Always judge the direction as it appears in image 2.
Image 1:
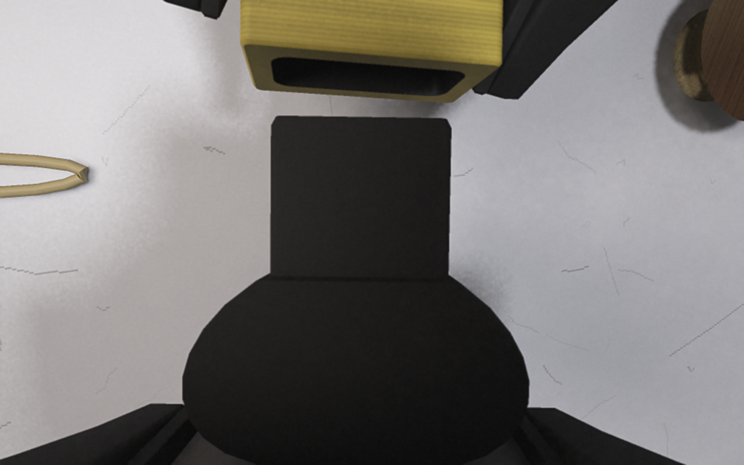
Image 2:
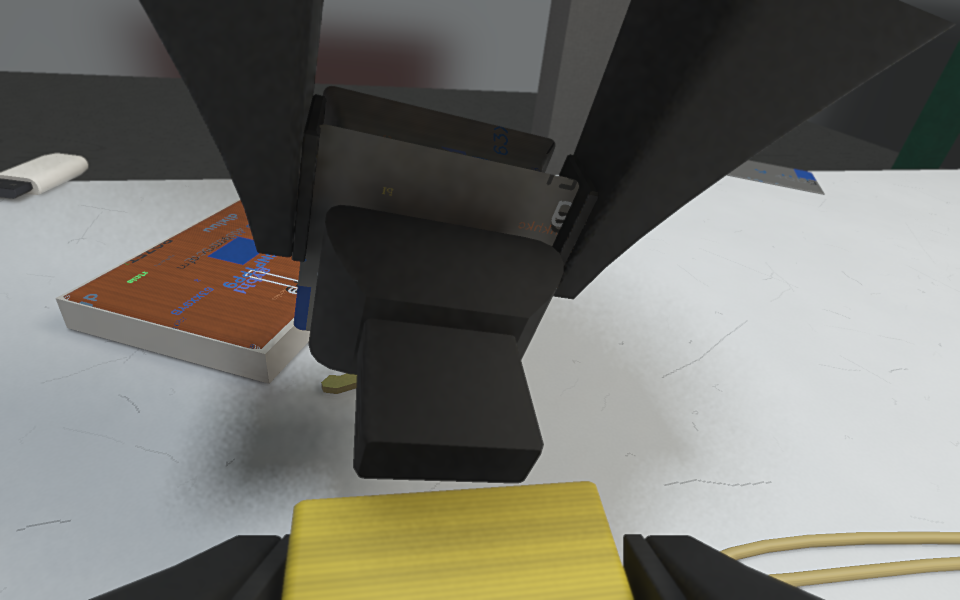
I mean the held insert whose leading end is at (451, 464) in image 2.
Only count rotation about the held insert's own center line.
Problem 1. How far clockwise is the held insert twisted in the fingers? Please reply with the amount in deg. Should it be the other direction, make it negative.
0
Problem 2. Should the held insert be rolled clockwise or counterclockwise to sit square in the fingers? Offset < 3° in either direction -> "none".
none
